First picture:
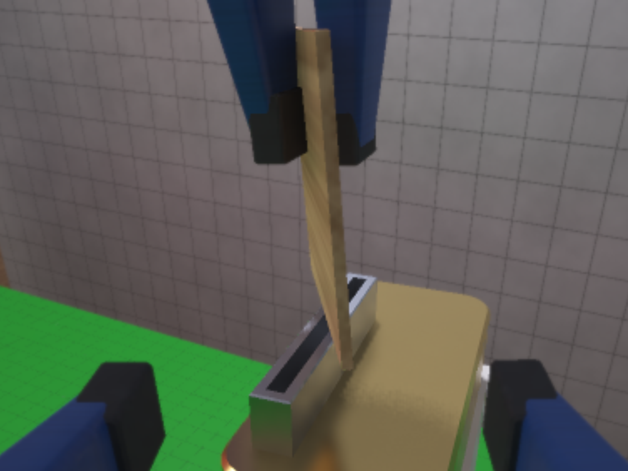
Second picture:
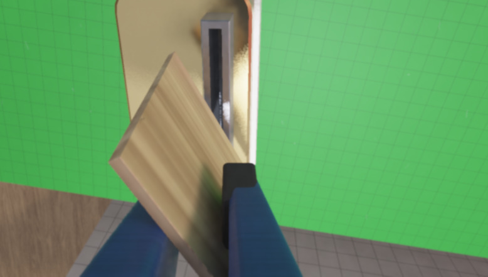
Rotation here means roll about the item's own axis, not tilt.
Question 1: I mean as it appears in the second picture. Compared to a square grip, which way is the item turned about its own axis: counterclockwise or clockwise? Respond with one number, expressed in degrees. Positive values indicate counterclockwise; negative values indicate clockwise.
28

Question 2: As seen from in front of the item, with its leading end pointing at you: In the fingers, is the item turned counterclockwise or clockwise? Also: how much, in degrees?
28 deg clockwise

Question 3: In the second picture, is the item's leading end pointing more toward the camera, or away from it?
Away
